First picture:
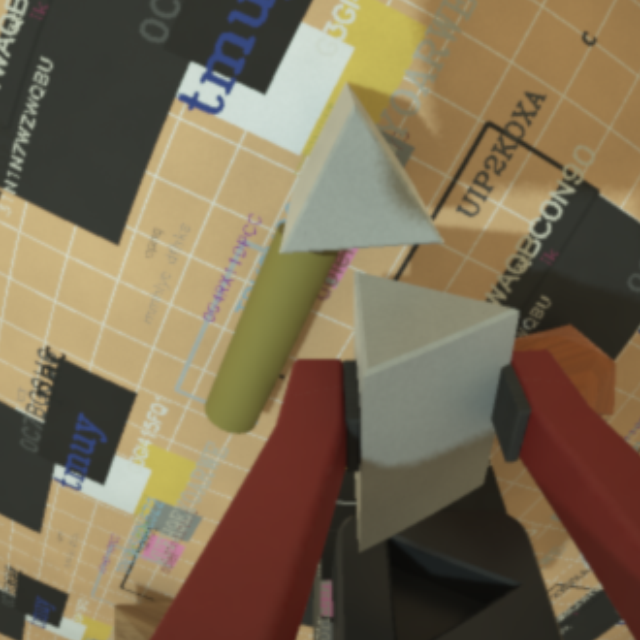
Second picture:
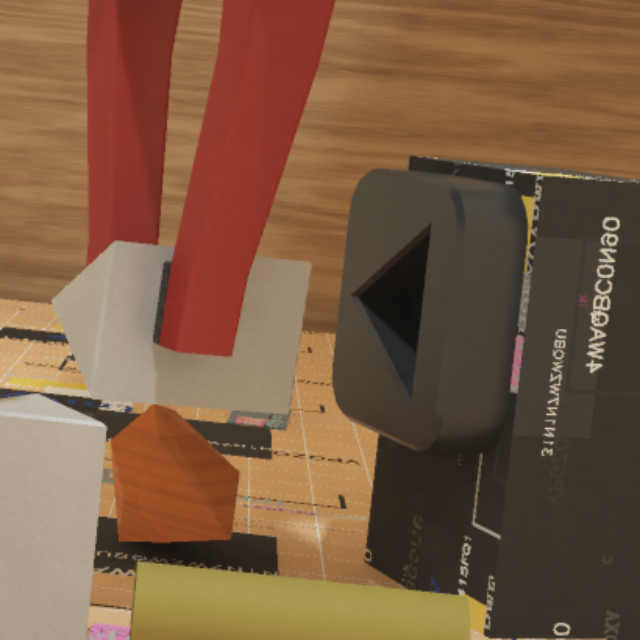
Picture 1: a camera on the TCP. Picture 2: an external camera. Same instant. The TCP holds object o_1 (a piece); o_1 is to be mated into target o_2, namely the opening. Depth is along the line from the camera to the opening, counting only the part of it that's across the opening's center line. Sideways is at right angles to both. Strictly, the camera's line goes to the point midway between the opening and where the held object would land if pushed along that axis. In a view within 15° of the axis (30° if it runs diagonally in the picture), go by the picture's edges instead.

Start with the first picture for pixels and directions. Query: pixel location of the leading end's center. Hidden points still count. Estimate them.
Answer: x=399, y=491
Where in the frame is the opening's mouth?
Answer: x=436, y=589
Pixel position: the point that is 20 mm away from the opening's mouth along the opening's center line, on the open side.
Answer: x=455, y=542
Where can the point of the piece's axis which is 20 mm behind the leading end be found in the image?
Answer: x=405, y=423
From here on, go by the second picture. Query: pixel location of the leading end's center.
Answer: x=280, y=331
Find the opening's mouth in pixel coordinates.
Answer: x=396, y=309
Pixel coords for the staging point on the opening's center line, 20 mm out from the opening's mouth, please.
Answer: x=310, y=304
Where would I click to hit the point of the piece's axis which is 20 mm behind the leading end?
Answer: x=193, y=323
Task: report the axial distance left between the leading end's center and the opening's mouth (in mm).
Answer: 32.3
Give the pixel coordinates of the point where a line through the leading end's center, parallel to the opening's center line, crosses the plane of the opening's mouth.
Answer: x=424, y=339
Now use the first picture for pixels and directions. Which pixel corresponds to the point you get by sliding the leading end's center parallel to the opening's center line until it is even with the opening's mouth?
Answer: x=377, y=576
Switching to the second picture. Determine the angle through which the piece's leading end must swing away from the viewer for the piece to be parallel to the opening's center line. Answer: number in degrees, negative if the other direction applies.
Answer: -6.2
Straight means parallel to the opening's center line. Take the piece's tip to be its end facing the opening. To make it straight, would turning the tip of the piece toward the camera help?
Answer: Yes
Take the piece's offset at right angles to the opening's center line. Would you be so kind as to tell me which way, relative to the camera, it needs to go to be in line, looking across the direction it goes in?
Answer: Away from the camera
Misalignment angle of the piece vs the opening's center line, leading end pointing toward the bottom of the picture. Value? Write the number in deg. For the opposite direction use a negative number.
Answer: 2.0
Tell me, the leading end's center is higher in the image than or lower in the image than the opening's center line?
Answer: Lower
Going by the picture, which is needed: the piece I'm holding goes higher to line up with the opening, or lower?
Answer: higher
